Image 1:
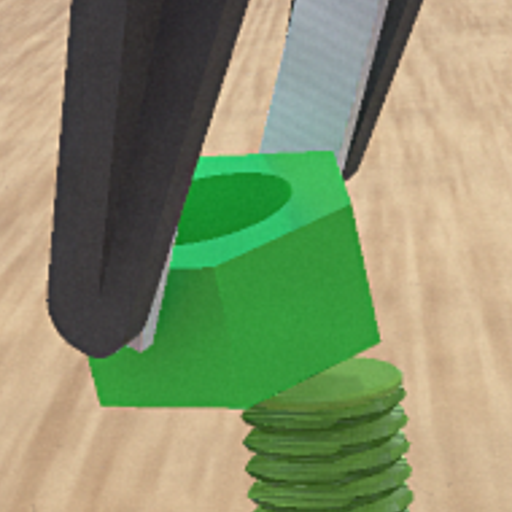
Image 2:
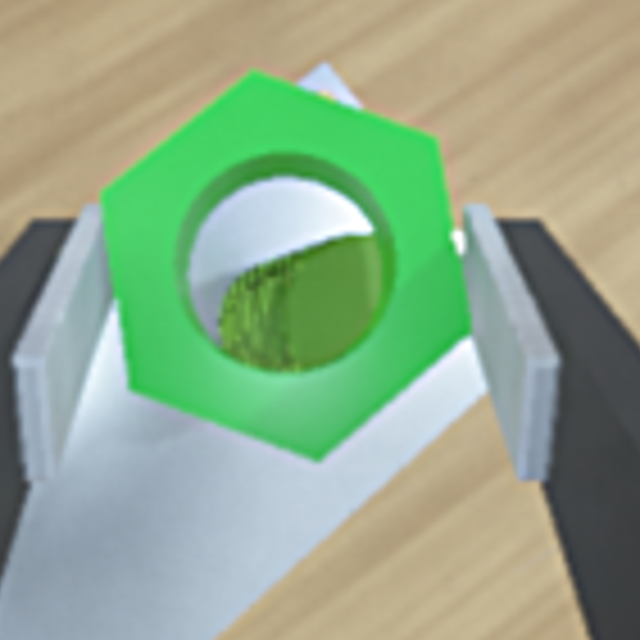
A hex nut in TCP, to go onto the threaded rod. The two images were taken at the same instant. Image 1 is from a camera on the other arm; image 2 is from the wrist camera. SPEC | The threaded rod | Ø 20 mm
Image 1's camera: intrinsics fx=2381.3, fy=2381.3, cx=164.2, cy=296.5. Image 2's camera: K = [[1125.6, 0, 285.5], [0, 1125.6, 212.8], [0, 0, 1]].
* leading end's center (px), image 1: [234, 344]
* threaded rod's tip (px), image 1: [321, 376]
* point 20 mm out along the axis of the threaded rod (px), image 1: [308, 209]
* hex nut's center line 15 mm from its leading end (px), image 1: [206, 224]
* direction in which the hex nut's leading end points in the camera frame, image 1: [0.22, 0.90, 0.37]
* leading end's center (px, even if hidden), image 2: [285, 274]
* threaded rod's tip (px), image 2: [365, 315]
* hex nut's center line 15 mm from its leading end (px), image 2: [285, 263]
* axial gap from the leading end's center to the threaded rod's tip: 6.2 mm
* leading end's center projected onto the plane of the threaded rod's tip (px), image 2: [273, 278]
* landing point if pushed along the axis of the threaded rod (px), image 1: [239, 396]
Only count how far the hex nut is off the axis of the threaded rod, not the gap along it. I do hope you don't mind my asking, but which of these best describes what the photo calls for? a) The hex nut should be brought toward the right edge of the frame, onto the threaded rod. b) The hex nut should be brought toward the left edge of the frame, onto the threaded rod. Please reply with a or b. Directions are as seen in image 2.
a
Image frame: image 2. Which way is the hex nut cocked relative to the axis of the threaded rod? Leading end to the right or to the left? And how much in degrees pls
right, 12°
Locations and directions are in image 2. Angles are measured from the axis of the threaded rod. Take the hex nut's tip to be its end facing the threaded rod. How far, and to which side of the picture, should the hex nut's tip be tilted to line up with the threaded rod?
12° to the left
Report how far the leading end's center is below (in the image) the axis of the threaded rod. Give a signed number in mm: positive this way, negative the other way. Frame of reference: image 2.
-4.2
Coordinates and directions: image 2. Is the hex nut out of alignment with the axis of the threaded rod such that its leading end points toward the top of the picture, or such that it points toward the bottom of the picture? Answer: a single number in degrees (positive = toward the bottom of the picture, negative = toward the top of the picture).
0
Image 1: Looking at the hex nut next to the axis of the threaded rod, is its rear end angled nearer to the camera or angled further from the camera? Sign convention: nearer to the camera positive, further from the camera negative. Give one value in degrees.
10
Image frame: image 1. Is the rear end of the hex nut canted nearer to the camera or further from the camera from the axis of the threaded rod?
nearer
